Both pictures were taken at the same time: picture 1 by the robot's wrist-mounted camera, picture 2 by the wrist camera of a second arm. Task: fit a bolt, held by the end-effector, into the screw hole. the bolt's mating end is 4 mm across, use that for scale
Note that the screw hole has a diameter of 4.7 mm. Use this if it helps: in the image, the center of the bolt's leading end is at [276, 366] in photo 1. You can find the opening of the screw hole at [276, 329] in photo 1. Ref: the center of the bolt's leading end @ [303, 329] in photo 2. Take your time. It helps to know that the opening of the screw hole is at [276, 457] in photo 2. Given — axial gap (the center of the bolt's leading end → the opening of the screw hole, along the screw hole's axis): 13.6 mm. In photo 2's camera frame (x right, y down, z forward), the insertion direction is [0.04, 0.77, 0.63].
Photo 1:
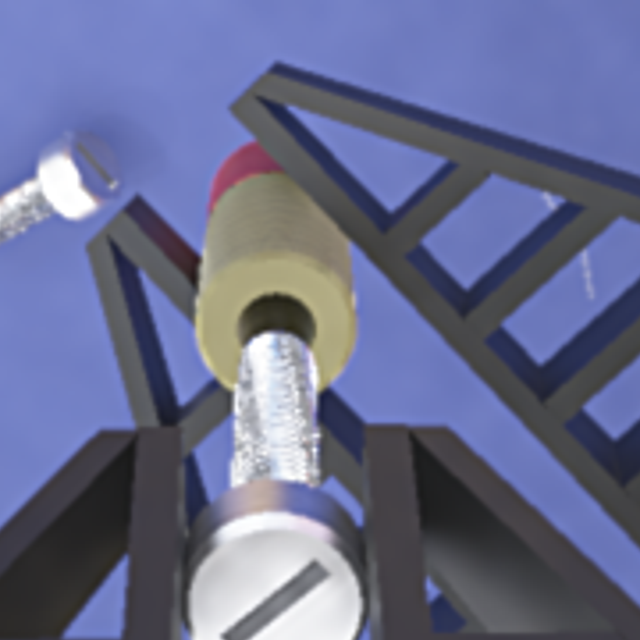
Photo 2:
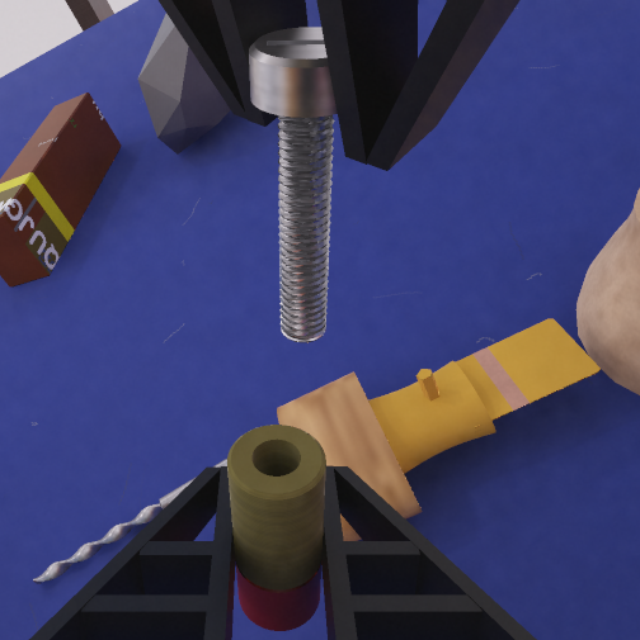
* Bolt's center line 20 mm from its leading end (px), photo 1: [275, 558]
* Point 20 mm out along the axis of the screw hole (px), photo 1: [274, 486]
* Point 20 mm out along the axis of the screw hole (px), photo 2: [272, 285]
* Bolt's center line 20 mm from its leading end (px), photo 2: [306, 99]
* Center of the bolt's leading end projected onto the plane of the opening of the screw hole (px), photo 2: [301, 438]
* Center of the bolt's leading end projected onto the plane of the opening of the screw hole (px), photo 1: [277, 273]
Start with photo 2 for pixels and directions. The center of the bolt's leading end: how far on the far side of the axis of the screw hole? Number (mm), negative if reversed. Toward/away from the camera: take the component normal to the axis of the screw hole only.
3
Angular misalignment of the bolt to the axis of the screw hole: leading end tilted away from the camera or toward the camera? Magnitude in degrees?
0°
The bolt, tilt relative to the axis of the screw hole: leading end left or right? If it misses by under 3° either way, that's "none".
none
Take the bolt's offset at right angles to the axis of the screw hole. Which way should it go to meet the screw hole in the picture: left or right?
Left
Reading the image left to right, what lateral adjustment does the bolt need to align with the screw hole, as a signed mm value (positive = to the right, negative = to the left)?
-2 mm
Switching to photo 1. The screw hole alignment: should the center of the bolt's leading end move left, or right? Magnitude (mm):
0 mm
